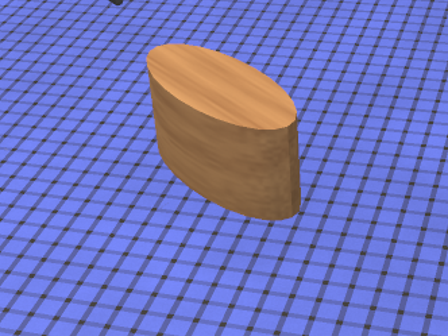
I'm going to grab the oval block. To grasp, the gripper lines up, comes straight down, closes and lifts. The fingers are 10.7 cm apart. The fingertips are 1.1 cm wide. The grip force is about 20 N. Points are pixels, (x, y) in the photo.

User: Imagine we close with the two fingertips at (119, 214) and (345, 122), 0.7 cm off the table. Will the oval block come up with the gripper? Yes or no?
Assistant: Yes
